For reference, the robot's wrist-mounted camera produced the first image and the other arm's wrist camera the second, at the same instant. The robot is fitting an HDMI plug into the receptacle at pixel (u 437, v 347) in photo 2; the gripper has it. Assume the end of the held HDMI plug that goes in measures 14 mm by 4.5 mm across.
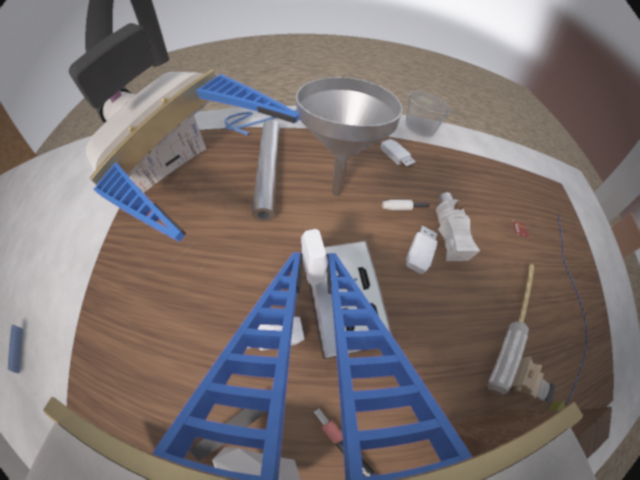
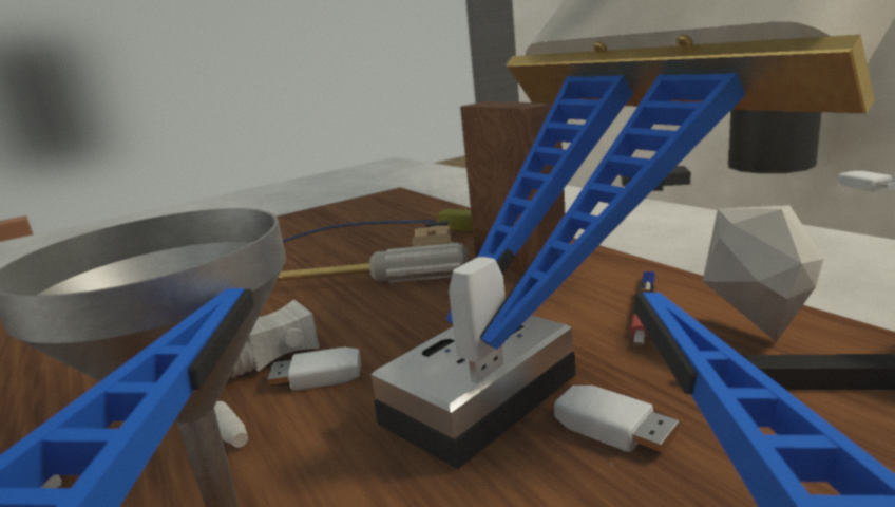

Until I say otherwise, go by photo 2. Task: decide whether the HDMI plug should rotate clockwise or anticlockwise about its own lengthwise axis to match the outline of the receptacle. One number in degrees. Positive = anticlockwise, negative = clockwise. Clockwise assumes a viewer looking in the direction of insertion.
-3
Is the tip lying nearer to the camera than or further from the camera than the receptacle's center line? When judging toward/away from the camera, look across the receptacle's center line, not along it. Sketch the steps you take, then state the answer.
Photo 2: tip at (485, 372), receptacle at (437, 347)
Photo 1: tip at (313, 273), receptacle at (364, 277)
Let g be the gap along the axis, d the offset away from photo 2's camera, and s the offset to the right in photo 2
s ≈ 15.5 mm
In photo 2 it looks -10.2 mm out along the axis: 0.88 g + 0.47 d - 0.02 s = -10.2
In photo 1 it looks -26.1 mm across the axis (right is positive): 1.0 d + 0.01 s = -26.1
Solving: g = 2.8 mm, d = -26.3 mm
Answer: nearer
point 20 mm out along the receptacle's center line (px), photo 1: (372, 264)
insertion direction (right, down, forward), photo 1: [-0.03, 0.49, 0.87]
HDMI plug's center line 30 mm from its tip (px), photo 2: (476, 286)
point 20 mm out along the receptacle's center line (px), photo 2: (430, 297)
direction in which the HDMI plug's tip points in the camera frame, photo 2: [0.11, 0.94, 0.32]
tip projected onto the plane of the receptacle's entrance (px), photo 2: (486, 379)
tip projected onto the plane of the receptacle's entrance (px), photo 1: (313, 275)
